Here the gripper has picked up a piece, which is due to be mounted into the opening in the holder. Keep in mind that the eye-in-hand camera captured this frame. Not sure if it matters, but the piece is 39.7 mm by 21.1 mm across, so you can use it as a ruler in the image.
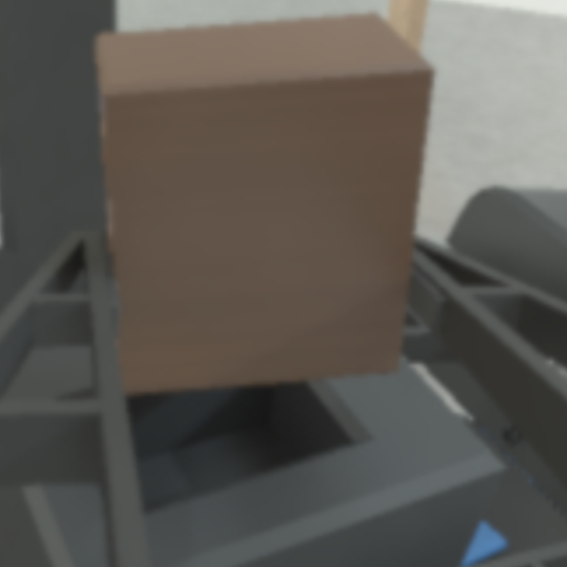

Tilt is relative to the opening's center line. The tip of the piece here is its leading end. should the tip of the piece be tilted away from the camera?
yes
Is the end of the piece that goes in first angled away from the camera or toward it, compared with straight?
toward
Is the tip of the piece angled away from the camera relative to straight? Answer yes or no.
no
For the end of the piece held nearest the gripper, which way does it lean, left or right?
left
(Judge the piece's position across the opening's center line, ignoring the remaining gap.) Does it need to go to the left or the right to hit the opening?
left
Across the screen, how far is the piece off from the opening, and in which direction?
3.7 mm to the right
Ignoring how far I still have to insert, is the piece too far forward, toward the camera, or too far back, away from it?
It's too far back.
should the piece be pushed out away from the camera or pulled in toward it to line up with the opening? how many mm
pulled in toward the camera, 3.1 mm
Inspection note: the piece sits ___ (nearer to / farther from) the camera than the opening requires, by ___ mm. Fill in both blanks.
Farther from, 3.1 mm
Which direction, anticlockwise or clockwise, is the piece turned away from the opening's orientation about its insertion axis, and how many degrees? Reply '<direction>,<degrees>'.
clockwise,19
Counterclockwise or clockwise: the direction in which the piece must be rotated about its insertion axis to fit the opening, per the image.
counterclockwise
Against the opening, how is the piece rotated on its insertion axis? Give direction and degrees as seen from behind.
Clockwise 19°
